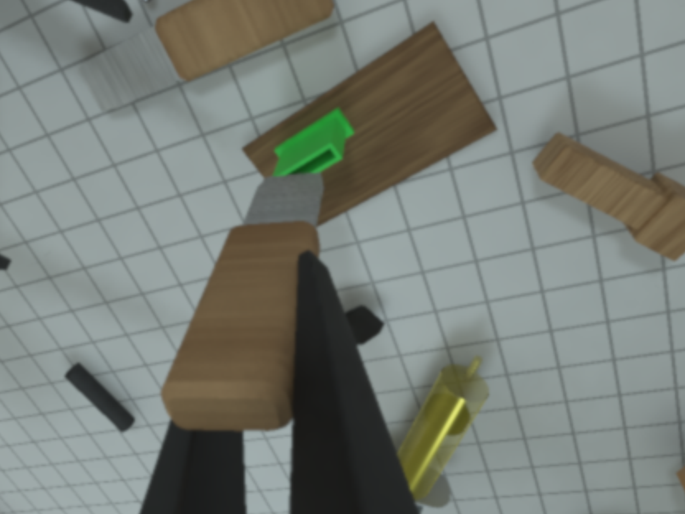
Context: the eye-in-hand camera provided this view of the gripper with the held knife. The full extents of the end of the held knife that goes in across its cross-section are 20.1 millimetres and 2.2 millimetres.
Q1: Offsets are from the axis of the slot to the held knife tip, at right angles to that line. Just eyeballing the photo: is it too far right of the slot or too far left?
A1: It's too far left.

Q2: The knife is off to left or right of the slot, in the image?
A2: Left

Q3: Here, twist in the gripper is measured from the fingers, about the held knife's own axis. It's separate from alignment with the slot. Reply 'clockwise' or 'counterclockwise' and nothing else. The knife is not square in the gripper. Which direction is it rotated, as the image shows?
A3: clockwise

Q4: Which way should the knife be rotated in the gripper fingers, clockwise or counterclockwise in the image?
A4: Counterclockwise

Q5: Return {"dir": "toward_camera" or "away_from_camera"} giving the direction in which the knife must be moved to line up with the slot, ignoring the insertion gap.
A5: {"dir": "away_from_camera"}

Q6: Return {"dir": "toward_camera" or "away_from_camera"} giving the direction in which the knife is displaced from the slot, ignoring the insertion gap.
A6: {"dir": "toward_camera"}

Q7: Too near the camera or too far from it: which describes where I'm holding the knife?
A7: Too near the camera.

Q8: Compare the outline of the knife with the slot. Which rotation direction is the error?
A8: Clockwise

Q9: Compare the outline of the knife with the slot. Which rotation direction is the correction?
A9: Counterclockwise

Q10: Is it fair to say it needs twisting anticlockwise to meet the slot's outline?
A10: Yes
